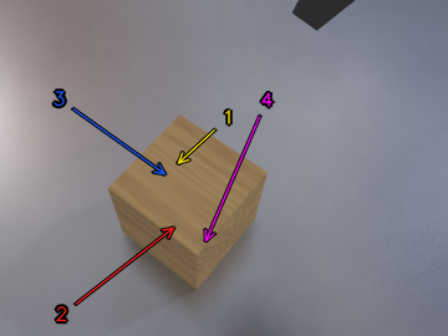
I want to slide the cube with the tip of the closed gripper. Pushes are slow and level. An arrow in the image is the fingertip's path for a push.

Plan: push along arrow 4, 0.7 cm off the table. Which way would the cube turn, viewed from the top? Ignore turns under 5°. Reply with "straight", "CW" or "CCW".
CW

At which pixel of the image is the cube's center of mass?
(188, 204)
